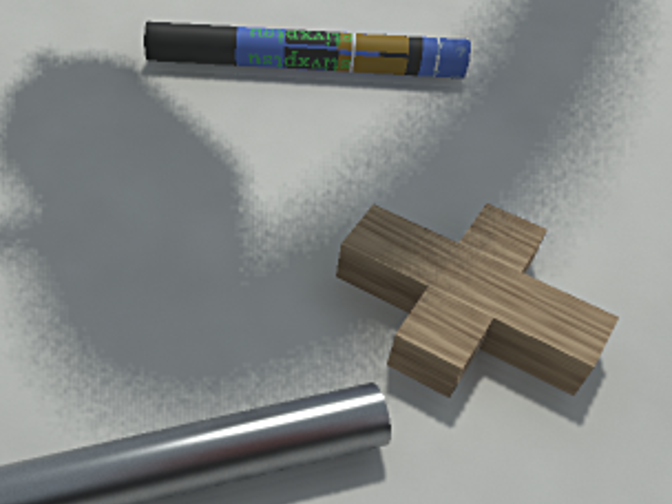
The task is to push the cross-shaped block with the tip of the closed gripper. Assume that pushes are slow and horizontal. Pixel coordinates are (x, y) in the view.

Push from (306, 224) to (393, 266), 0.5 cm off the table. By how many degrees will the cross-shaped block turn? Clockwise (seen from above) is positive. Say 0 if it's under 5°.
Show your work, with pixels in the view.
In the view, it goes mostly right.
The center of mass is at (468, 295). Projected to the push's height, it's at (466, 302).
The push's line passes through the center of mass.
Pushing right, through the center of mass, slides it with almost no turn.
Answer: 0
